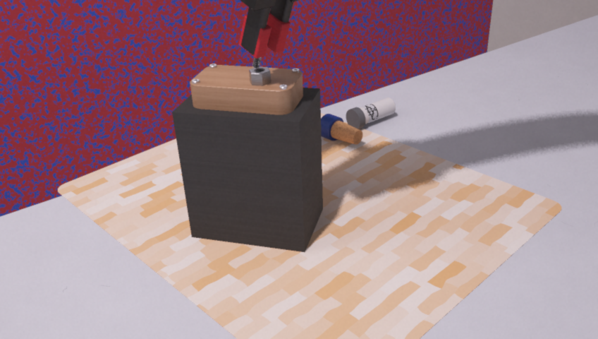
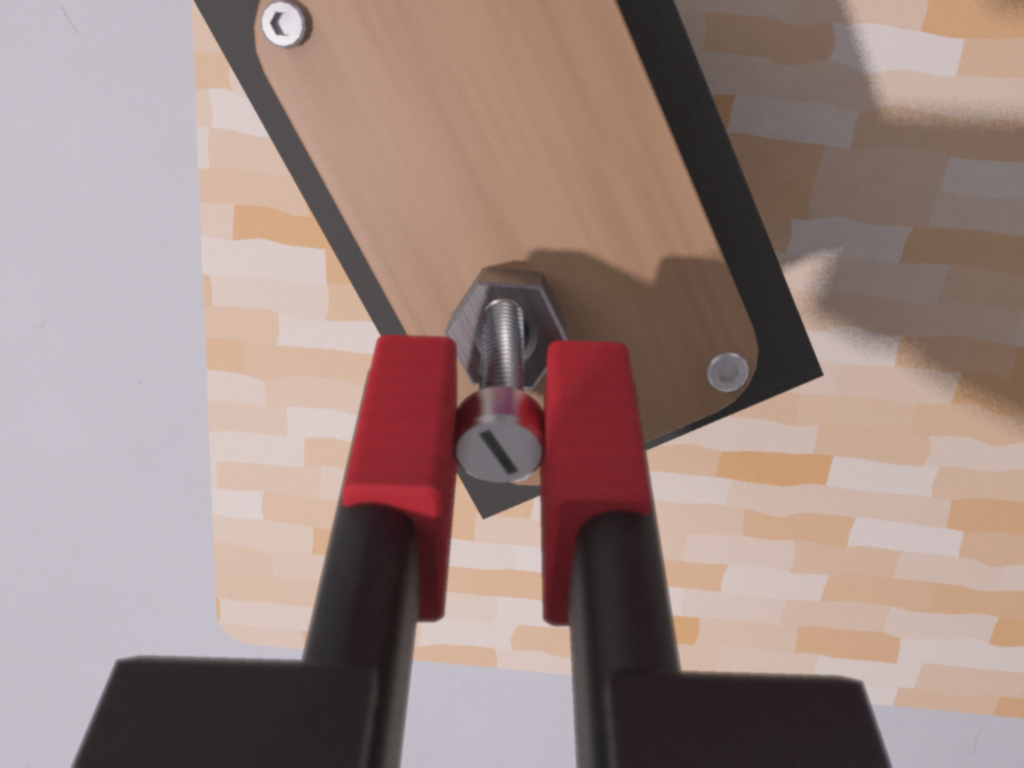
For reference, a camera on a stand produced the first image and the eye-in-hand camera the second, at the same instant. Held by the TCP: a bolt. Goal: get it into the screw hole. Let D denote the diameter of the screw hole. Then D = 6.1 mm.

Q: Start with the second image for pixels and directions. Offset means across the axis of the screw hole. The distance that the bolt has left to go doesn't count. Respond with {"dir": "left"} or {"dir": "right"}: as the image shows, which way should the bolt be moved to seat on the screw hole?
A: {"dir": "right"}
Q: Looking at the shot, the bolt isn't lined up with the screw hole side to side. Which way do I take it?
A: Right
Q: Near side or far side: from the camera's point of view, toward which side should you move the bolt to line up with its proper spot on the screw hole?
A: Far side
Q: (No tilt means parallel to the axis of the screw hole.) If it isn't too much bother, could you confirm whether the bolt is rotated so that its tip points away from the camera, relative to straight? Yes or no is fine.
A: No
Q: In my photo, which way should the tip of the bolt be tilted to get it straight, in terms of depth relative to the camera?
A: Away from the camera
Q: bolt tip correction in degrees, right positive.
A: 6
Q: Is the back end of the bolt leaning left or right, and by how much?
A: Right, 6°
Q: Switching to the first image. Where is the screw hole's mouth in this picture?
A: [259, 70]
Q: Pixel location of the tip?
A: [255, 66]
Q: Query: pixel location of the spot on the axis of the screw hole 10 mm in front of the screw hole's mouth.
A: [258, 56]
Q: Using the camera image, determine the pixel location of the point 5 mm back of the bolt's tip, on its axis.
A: [257, 60]
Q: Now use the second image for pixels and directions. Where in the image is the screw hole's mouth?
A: [505, 337]
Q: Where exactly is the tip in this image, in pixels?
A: [503, 314]
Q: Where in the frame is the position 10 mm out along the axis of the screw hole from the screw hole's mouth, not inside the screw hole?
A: [501, 360]
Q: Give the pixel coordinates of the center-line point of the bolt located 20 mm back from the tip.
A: [500, 424]
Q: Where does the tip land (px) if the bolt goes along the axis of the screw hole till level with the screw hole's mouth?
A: [504, 310]
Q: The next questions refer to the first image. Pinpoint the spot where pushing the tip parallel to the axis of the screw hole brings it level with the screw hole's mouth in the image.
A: [255, 69]
